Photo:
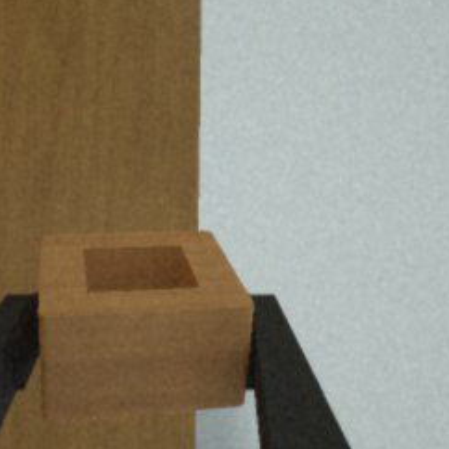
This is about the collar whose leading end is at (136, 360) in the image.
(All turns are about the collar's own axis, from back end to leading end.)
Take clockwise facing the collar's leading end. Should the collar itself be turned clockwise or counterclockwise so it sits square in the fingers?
Counterclockwise

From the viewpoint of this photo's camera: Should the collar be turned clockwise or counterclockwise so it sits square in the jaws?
Clockwise

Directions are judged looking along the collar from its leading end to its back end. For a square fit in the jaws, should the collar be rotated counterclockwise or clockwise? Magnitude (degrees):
12 deg counterclockwise

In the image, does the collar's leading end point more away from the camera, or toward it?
Away
